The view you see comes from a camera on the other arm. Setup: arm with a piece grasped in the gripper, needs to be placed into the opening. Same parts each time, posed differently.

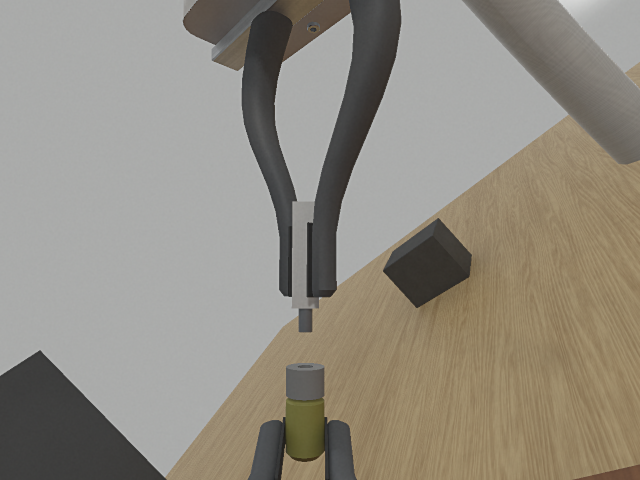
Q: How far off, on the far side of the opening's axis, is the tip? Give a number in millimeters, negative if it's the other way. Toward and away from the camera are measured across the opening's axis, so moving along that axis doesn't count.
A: 0.0
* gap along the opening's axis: 9.7 mm

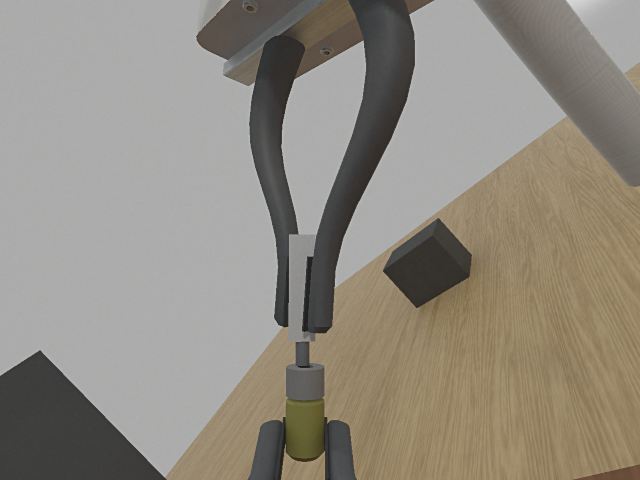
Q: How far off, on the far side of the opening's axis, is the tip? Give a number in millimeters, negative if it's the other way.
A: 0.8
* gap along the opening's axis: 0.2 mm

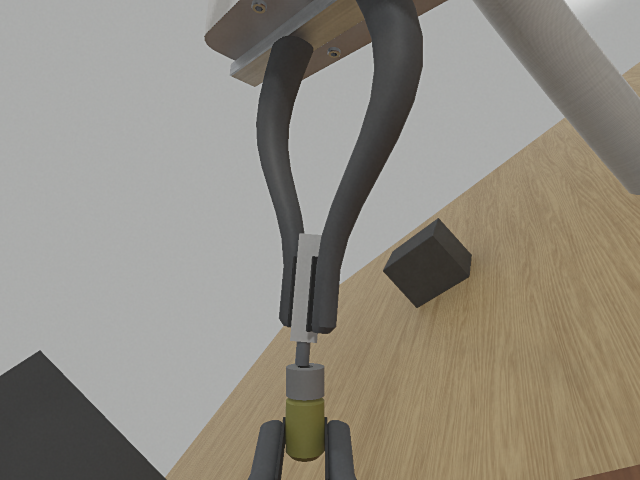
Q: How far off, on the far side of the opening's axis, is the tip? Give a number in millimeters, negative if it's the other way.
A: 1.3
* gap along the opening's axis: 0.3 mm

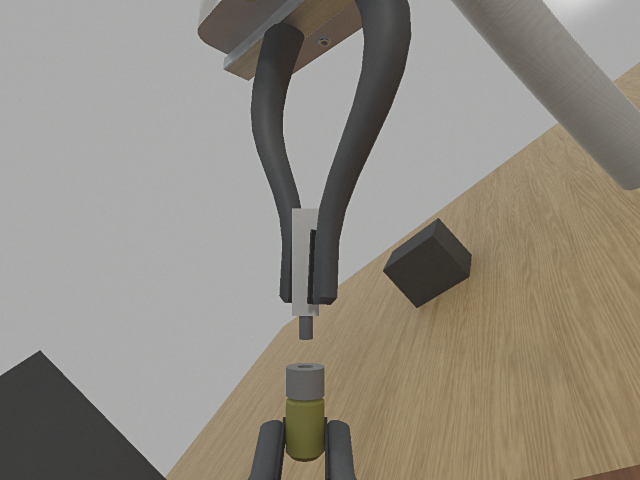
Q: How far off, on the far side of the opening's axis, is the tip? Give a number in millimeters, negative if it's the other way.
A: 0.1
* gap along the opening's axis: 7.7 mm

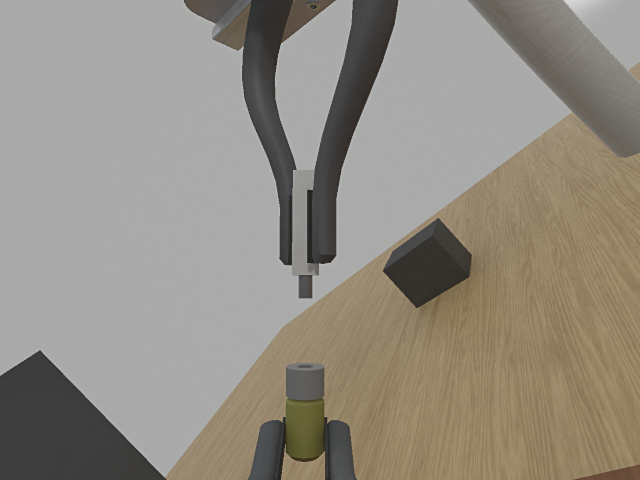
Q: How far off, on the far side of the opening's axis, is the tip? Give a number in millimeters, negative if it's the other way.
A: 0.0
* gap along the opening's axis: 19.3 mm

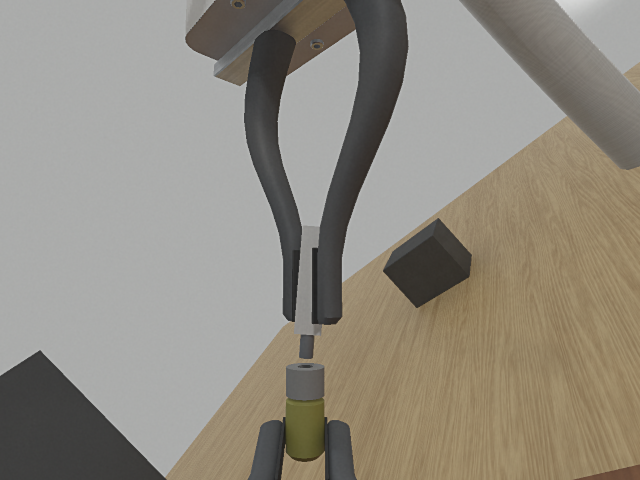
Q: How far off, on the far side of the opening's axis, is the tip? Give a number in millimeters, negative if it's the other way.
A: 0.1
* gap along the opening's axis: 2.5 mm

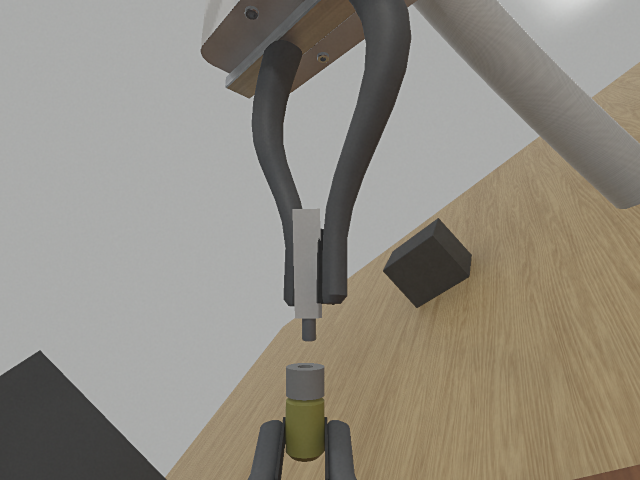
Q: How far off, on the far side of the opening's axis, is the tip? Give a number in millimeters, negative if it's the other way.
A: 0.9
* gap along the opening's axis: 7.4 mm

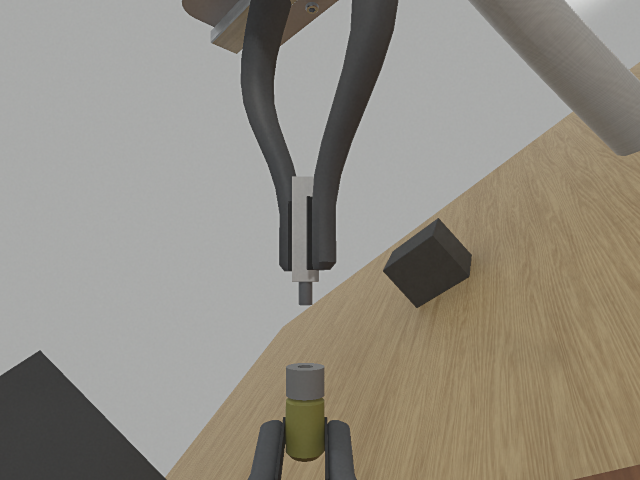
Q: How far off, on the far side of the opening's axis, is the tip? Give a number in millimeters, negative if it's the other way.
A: 0.0
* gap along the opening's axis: 17.3 mm
